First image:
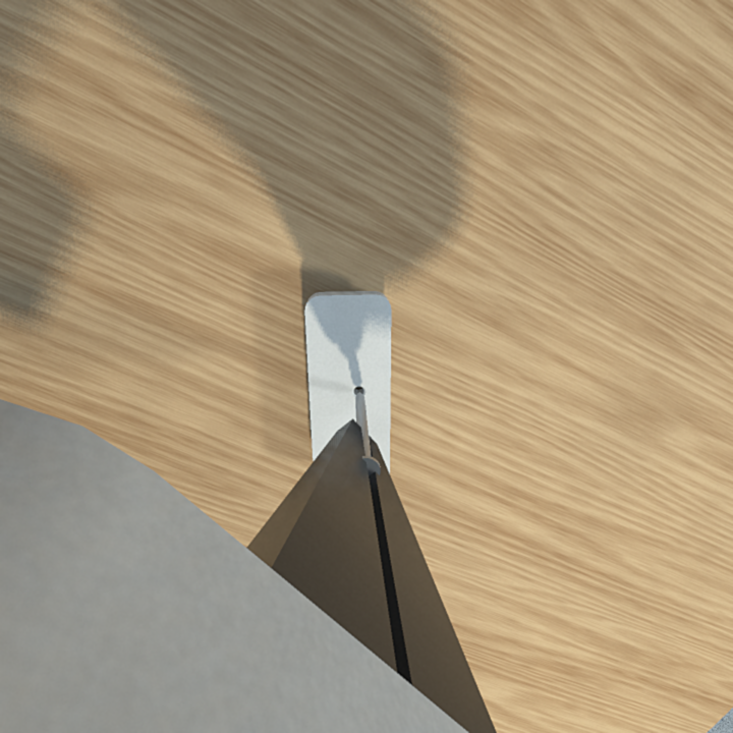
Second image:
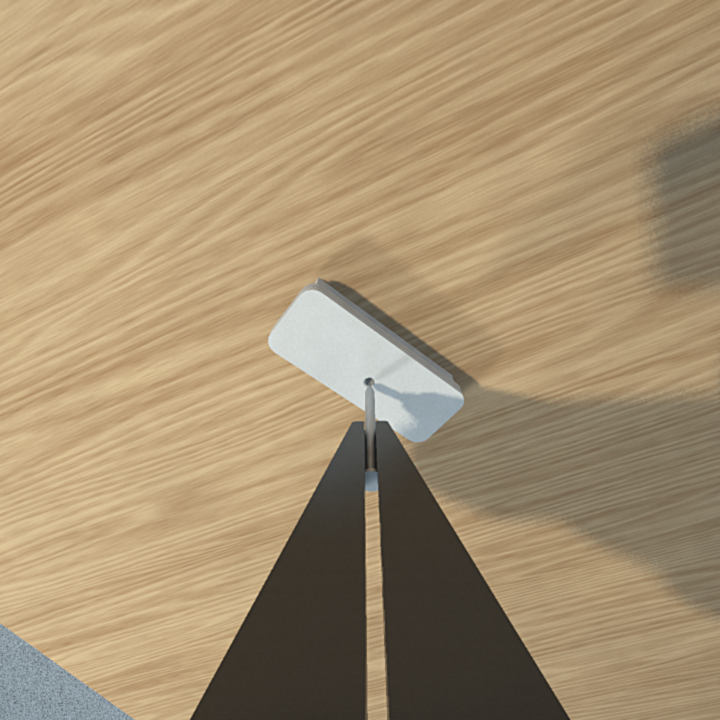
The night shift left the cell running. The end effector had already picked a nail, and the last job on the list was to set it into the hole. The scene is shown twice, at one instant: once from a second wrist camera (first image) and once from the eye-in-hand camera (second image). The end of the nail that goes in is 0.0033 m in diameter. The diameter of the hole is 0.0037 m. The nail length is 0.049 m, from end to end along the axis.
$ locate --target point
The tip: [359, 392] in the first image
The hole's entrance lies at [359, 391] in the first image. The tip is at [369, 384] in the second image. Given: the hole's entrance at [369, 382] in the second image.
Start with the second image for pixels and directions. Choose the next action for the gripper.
It's lined up and straight, so push it straight in.
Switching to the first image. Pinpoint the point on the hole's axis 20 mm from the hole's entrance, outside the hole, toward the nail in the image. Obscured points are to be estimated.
[360, 417]
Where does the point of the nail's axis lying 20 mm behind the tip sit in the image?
[361, 418]
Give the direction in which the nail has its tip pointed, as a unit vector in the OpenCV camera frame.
[-0.04, -0.34, 0.94]
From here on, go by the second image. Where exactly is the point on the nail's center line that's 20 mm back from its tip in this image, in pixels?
[370, 417]
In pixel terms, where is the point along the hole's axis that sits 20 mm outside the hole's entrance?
[370, 415]
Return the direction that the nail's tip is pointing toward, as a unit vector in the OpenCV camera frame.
[0.01, -0.48, 0.87]
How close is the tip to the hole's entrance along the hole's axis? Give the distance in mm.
1.1 mm
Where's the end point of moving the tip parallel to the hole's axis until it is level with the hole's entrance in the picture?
[369, 383]
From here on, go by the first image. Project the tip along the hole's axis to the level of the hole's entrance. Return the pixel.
[359, 391]
